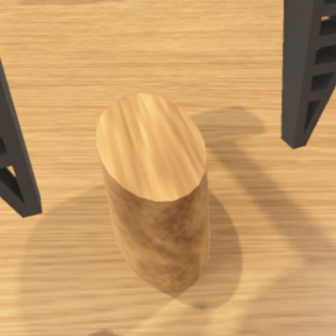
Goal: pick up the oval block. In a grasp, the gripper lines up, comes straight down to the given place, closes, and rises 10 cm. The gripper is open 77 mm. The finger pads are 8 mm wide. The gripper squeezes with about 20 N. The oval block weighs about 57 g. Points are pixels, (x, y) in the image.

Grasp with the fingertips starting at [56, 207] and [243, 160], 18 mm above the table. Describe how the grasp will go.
It's held firmly, and lifts cleanly.
